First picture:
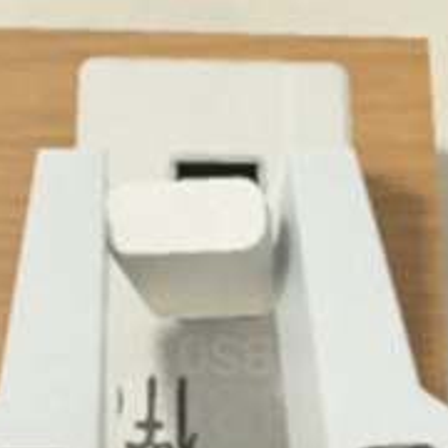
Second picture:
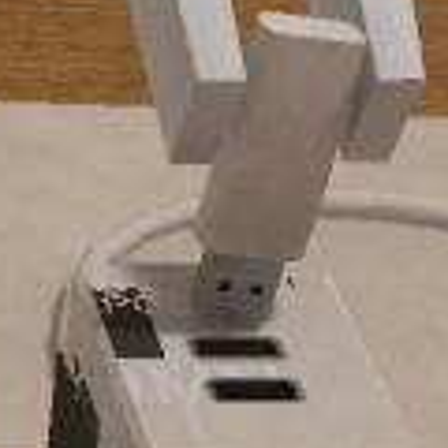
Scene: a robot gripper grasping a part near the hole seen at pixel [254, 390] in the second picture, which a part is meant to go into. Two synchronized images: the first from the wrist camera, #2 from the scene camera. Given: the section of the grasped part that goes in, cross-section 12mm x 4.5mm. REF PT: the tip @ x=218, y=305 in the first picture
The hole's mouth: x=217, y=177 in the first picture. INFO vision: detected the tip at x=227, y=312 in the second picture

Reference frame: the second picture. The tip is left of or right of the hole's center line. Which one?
left
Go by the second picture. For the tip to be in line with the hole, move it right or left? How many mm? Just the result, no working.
right, 6 mm
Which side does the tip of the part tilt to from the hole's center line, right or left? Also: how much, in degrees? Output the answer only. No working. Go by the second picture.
left, 8°
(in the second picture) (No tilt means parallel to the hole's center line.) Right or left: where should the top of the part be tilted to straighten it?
left
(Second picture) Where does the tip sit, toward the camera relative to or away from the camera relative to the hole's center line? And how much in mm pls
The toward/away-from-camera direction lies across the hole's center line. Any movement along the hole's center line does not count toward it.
away, 19 mm
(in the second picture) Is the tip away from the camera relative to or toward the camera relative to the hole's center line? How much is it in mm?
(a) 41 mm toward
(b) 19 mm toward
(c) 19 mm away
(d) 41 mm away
c
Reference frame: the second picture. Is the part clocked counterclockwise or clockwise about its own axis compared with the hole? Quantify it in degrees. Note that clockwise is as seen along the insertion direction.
counterclockwise, 1°
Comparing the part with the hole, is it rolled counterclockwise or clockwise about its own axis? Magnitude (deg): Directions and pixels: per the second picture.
counterclockwise, 1°
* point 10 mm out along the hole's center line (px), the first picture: x=222, y=157
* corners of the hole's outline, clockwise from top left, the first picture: x=175, y=160, x=259, y=161, x=259, y=194, x=174, y=193
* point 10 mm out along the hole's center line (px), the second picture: x=262, y=332
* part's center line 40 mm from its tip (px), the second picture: x=296, y=84
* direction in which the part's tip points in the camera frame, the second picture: [-0.19, 0.87, 0.46]
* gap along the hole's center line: 2 mm
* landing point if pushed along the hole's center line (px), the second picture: x=225, y=326
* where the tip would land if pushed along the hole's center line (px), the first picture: x=217, y=308
